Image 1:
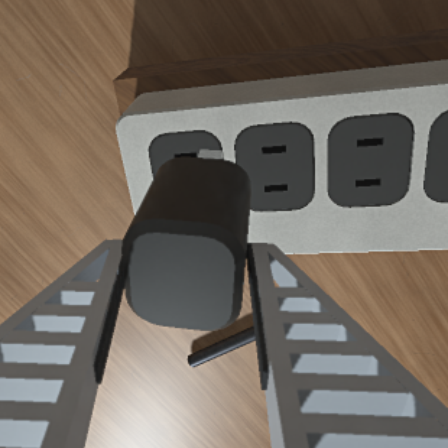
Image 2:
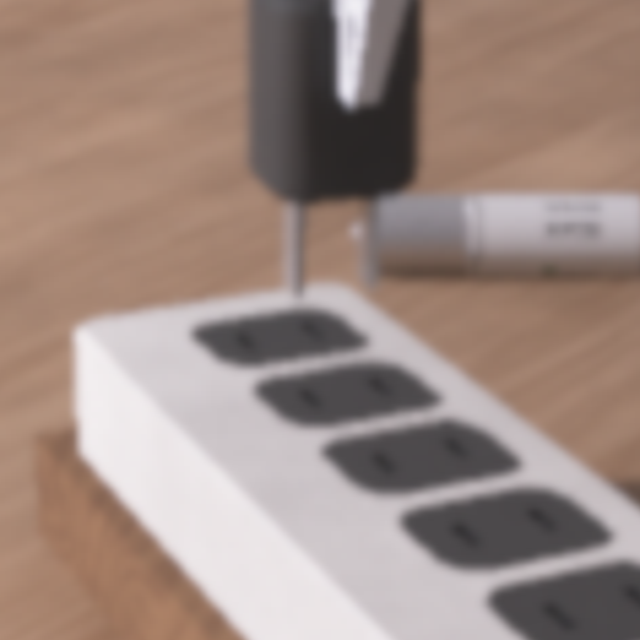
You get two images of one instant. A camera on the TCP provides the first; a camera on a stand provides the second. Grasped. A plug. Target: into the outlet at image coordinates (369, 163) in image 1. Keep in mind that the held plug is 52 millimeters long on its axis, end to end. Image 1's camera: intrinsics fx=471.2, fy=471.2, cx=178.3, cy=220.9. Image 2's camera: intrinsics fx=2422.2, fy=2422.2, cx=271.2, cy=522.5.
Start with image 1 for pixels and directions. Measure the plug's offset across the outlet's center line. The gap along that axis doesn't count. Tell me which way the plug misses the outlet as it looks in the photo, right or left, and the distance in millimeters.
Left, 44.4 millimeters
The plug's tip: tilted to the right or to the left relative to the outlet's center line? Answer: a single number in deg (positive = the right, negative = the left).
0
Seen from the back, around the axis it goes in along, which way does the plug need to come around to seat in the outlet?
Counterclockwise
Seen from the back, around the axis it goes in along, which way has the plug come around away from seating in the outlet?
Clockwise
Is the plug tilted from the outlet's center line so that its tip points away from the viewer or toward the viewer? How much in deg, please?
0°
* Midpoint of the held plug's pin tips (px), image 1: (211, 172)
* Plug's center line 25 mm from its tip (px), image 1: (199, 215)
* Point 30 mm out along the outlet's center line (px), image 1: (391, 212)
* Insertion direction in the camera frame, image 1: [0.17, -0.50, 0.85]
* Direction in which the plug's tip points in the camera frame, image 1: [0.17, -0.50, 0.85]
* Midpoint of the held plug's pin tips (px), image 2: (330, 288)
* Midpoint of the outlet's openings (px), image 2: (422, 456)
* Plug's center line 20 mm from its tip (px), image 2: (332, 175)
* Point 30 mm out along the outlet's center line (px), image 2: (428, 274)
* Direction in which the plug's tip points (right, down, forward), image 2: [0.00, 0.89, 0.45]
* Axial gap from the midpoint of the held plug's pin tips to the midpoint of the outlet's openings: 11.3 mm
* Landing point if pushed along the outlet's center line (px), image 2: (330, 350)
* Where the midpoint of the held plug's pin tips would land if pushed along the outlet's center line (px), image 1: (215, 157)
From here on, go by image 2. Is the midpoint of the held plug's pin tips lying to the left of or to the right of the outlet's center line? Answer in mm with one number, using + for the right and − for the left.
-15.4
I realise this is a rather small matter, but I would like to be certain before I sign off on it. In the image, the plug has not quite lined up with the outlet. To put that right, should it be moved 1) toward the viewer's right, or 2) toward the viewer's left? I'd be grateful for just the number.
1
